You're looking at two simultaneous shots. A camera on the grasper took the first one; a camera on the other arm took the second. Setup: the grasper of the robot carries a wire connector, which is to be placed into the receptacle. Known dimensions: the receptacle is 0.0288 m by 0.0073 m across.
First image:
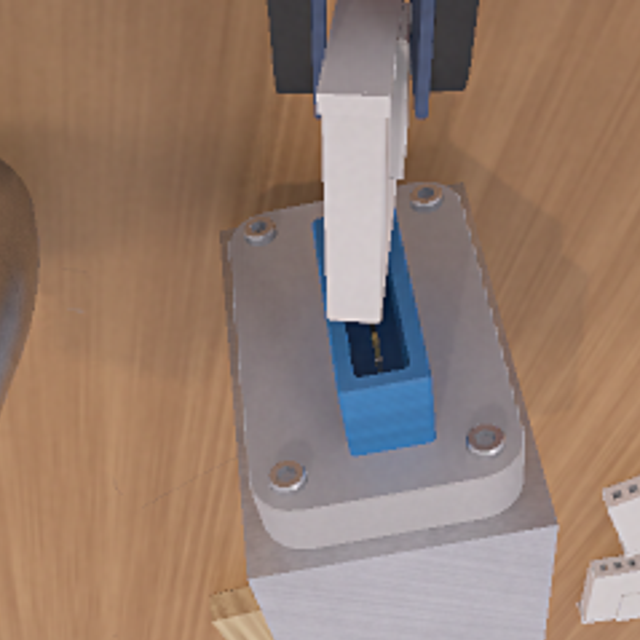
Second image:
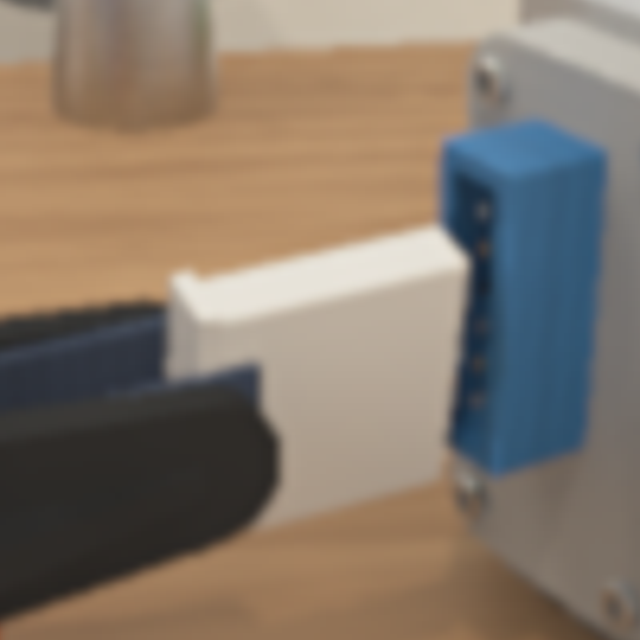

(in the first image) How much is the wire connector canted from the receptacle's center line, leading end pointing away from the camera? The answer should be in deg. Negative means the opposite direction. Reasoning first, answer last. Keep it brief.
If it were straight, the wire connector would be seen about 50° from end-on
It's seen about 54° from end-on
Its rear end leans 54 - 50 = 4° further from the camera, so its leading end points nearer to the camera
Answer: -4
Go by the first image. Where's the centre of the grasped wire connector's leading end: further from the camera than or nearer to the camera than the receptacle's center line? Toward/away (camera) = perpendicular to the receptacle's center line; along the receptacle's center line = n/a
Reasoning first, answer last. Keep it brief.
The first image: leading end at [363, 251], receptacle at [367, 292]
The second image: leading end at [440, 357], receptacle at [467, 311]
Let g be the gap along the axis, d the offset away from the first image's camera, and s the offset to the right in the first image
s ≈ 0.3 mm
In the first image it looks 5.1 mm out along the axis: 0.74 g + 0.67 d = 5.1
In the second image it looks 3.7 mm across the axis (down is positive): 0.85 d - 0.53 s = 3.7
Solving: g = 2.8 mm, d = 4.5 mm
Answer: Further
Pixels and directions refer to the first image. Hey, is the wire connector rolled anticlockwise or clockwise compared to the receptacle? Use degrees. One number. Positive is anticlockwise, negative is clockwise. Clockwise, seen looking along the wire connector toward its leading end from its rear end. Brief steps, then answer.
Across its leading end, its midline runs from [338, 249] to [389, 252]
Matched to the receptacle, that would run from [338, 253] to [388, 249]
So it's rolled about 12° clockwise
Answer: -12
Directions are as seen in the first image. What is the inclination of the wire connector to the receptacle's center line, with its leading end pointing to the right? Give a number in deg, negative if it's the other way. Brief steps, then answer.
Leading end at [363, 251]
20 mm back along its center line: [365, 95]
If it were straight, that would be at [342, 104]
The difference has a component of 24.0 px to the right
At about 8.9 px/mm, that's 24.0 / 8.9 = 2.7 mm
Its rear end leans asin(2.7 / 20) = 8° that way, so its leading end points to the left
Answer: -8
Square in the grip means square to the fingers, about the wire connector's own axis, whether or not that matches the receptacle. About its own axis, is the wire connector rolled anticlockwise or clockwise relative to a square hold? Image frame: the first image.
Clockwise
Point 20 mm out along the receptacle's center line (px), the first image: [347, 153]
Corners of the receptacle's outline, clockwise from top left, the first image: [328, 225], [379, 215], [411, 367], [353, 378]
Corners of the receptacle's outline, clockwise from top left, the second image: [451, 165], [496, 188], [481, 453], [439, 424]
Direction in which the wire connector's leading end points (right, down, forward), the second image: [0.95, -0.20, 0.25]
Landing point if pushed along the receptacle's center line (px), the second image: [462, 350]
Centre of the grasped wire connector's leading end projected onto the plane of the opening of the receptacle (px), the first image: [366, 268]
